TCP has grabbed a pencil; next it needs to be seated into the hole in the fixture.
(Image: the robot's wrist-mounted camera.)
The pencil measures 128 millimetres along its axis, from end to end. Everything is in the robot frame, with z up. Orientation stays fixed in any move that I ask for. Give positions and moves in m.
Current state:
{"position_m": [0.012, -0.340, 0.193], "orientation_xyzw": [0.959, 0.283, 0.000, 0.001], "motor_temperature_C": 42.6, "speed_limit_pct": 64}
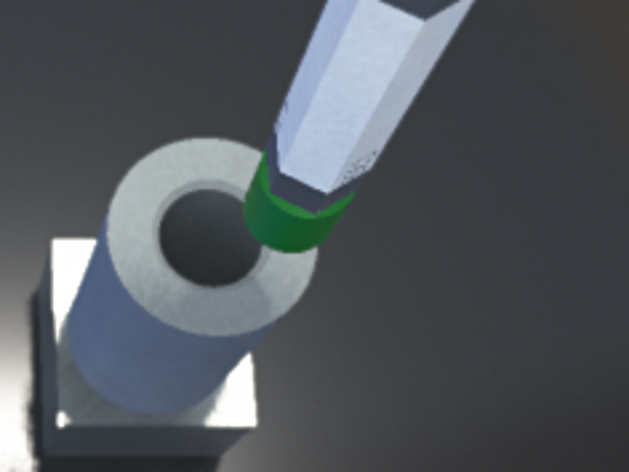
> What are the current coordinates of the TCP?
[0.012, -0.340, 0.193]
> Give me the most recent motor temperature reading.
42.6 C
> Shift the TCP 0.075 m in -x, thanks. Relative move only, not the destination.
[-0.075, 0.000, 0.000]
